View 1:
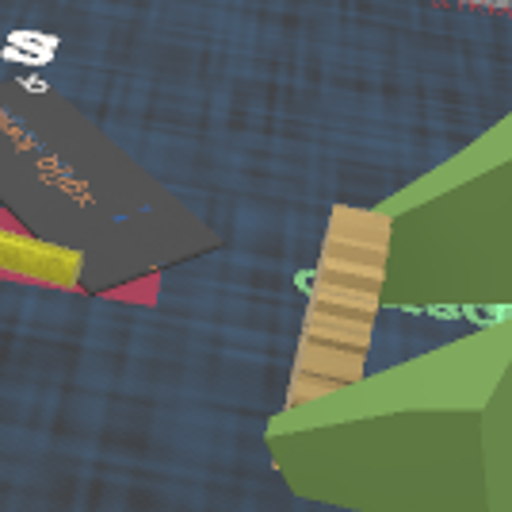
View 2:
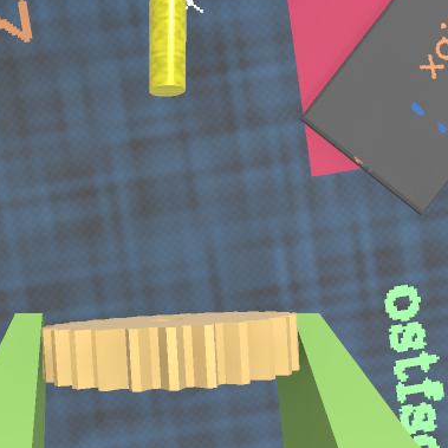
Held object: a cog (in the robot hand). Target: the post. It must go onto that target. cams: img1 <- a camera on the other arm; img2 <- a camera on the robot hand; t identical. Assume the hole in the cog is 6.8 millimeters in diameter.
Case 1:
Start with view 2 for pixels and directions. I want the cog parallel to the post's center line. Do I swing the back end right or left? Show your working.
Leading end at (164, 319)
10 mm back along its center line: (168, 374)
If it were straight, that would be at (164, 374)
The difference has a component of 3.6 px right
At about 5.48 px/mm, that's 3.6 / 5.48 = 0.7 mm
Its back end leans asin(0.7 / 10) = 4° that way, so its leading end points left
Answer: Left
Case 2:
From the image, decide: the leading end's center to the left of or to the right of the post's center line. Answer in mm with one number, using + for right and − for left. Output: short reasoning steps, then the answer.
Leading end at (164, 319), post at (167, 90)
Gap along the axis ≈ 41.0 mm
Pushed straight on, it lands at (166, 91)
Its miss has a component of 0.4 px left
Scale that way ≈ 5.65 px/mm
Offset = 0.4 / 5.65 = 0.1 mm
Answer: -0.1
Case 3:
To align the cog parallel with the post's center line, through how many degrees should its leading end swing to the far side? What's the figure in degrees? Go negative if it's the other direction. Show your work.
Leading end at (164, 319)
10 mm back along its center line: (168, 374)
If it were straight, that would be at (164, 374)
The difference has a component of 0.1 px to the near side
At about 0.86 px/mm, that's 0.1 / 0.86 = 0.1 mm
Its back end leans asin(0.1 / 10) = 1° that way, so its leading end points to the far side
Answer: -1
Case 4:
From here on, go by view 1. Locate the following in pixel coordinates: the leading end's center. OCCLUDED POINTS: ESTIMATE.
(303, 337)
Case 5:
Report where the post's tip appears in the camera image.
(76, 270)
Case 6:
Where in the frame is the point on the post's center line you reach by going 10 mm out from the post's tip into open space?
(131, 286)
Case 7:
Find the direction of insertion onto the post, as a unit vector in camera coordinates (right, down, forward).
[-0.94, -0.28, 0.17]
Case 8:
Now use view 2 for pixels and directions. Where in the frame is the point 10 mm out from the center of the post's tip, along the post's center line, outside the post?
(166, 147)
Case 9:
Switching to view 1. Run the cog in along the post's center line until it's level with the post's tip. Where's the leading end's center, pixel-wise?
(76, 271)
